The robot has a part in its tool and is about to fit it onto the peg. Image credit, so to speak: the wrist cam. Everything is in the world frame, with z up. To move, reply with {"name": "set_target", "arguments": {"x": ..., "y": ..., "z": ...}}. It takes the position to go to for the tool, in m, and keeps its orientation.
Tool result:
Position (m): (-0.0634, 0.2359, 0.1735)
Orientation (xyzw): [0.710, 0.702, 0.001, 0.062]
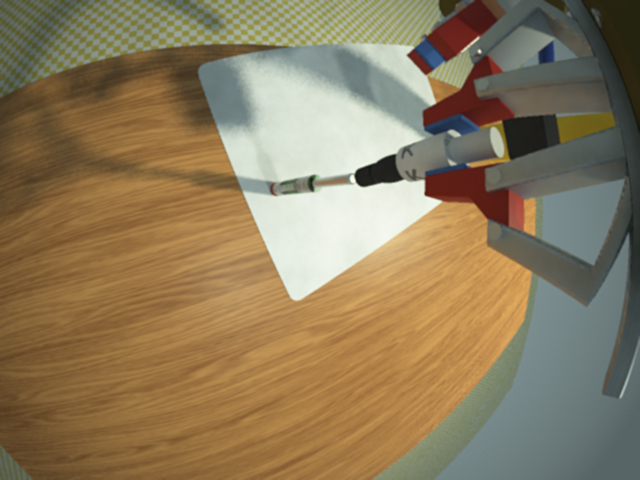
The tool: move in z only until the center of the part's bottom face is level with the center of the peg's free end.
{"name": "set_target", "arguments": {"x": -0.0634, "y": 0.2359, "z": 0.1659}}
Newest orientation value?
[0.710, 0.702, 0.001, 0.062]
